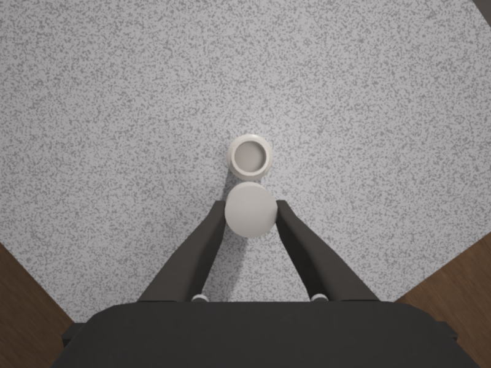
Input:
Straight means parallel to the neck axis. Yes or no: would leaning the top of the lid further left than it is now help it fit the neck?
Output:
yes
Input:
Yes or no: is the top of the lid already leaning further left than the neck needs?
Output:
no
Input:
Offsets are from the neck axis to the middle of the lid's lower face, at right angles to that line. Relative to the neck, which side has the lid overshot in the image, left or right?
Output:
Left
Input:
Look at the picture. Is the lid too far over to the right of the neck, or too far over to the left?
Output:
left
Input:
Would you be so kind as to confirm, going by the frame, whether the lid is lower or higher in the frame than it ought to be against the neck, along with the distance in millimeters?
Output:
Lower, 38 mm
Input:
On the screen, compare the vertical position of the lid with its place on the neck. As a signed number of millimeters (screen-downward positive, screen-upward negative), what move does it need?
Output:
-38 mm
